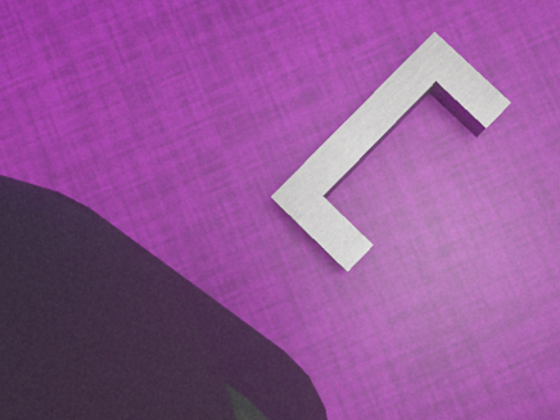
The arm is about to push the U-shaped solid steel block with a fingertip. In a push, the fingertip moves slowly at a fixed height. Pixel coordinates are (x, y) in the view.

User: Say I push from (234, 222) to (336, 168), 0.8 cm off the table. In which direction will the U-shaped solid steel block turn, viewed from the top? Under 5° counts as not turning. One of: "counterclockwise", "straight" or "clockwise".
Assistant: straight

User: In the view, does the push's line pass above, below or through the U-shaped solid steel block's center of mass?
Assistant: Through it

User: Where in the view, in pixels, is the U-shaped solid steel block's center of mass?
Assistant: (379, 143)
